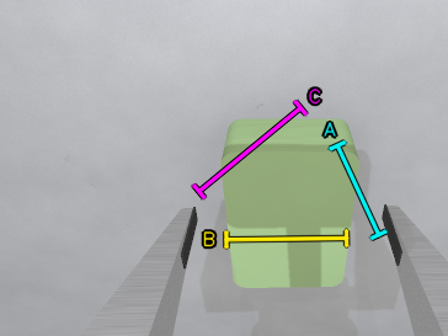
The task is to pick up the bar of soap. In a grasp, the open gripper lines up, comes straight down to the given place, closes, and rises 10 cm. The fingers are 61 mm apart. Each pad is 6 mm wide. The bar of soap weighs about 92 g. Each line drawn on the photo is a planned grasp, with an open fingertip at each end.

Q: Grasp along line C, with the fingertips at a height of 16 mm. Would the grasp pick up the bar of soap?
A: No.
